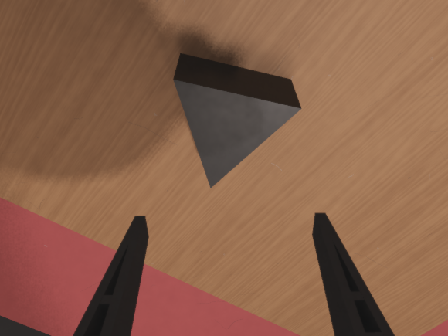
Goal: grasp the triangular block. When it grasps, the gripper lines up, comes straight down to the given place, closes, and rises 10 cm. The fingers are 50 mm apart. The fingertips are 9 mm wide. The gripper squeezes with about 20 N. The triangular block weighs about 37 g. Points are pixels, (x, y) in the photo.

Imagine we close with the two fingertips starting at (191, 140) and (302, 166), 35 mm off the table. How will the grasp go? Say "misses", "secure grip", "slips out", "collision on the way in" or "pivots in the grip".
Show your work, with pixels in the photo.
Way in: clear.
Between the pads: nothing. They close 5 mm short of it.
Answer: misses
